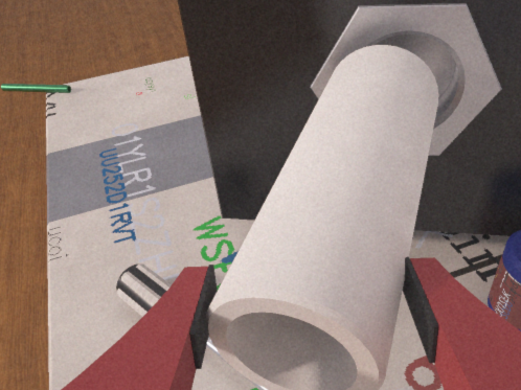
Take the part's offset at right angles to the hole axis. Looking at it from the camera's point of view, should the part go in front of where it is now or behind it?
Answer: behind
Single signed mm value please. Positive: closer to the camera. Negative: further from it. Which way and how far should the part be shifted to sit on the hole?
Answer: -2.8
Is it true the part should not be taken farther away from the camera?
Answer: No
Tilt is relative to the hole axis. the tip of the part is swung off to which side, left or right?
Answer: right
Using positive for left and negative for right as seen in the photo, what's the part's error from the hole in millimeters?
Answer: +7.5 mm
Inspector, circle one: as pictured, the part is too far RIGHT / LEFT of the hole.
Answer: Left
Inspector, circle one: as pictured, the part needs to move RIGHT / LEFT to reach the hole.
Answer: Right
